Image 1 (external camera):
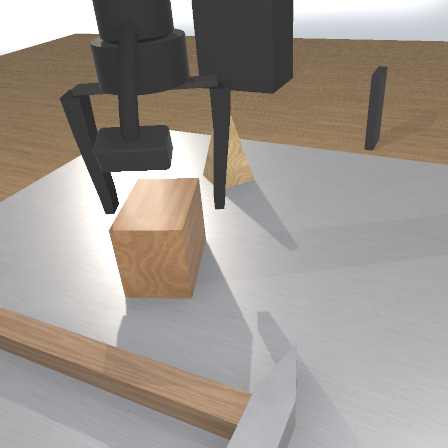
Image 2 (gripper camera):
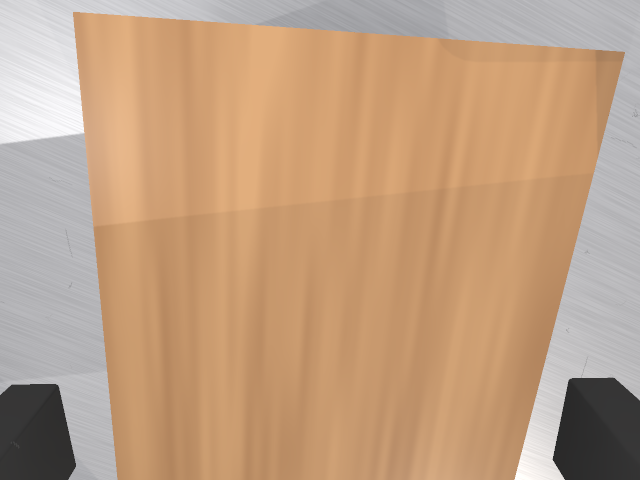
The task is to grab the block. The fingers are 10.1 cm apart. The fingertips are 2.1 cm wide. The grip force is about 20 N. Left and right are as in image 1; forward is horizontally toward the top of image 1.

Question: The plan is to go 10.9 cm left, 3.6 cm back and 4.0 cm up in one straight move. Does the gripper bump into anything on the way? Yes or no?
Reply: Yes
